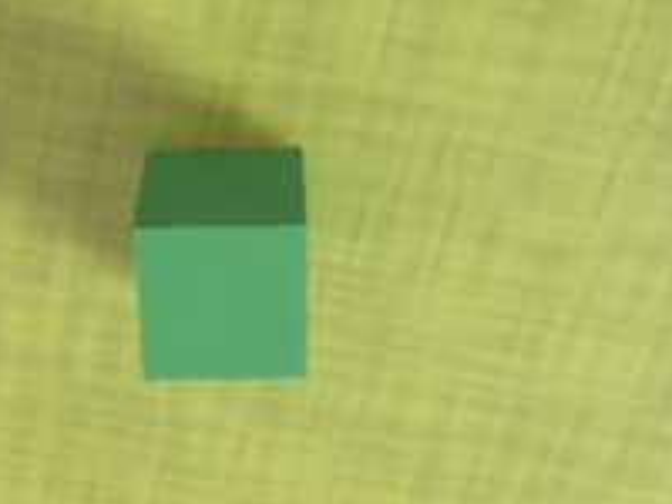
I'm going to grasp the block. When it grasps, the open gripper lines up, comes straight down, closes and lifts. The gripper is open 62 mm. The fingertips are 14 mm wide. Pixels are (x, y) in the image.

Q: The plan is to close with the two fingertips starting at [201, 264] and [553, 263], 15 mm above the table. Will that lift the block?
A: No.
